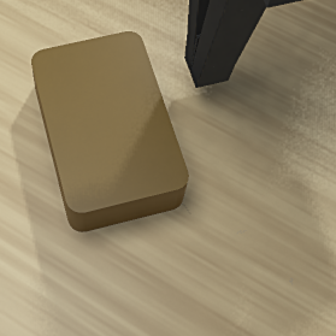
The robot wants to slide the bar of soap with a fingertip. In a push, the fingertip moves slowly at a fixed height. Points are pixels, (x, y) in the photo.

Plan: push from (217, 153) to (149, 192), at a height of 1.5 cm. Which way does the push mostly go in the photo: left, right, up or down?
left

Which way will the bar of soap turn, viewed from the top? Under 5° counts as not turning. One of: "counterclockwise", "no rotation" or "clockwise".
clockwise
